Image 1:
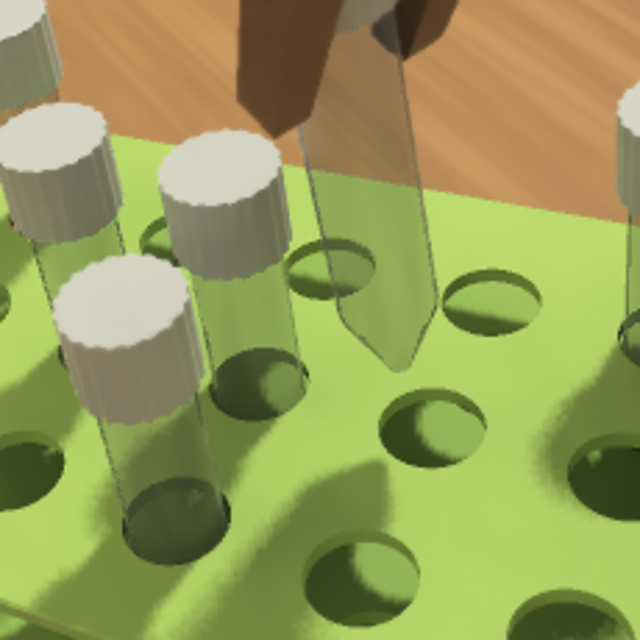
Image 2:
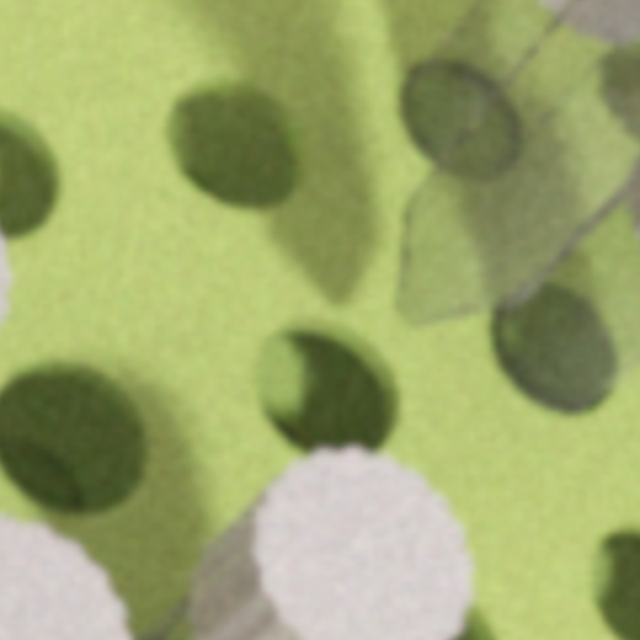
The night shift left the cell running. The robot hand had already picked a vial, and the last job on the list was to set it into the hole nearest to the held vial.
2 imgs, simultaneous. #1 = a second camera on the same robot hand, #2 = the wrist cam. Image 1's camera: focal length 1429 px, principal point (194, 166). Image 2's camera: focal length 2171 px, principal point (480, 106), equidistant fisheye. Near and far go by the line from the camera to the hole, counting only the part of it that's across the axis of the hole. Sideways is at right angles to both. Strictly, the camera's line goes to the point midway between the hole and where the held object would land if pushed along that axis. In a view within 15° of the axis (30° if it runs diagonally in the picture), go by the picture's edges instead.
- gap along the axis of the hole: 1.16 cm
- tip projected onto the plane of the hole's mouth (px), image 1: (405, 428)
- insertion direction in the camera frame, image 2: [-0.46, 0.51, 0.73]
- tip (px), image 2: (411, 311)
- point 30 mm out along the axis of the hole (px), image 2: (493, 222)
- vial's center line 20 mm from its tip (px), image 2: (529, 176)
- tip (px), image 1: (399, 363)
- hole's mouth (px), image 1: (431, 426)
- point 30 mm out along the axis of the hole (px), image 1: (415, 245)
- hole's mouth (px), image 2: (327, 389)
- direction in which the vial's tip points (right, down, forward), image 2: [-0.46, 0.57, 0.68]

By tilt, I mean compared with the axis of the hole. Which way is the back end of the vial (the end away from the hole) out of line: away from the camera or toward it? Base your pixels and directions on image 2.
Away from the camera
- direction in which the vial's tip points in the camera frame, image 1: [0.22, 0.76, 0.62]

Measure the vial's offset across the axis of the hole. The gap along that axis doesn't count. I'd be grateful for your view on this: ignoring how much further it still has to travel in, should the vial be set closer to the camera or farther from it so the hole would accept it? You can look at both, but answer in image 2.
closer

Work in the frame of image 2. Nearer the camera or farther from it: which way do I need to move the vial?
Nearer the camera.
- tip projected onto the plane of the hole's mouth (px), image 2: (352, 370)
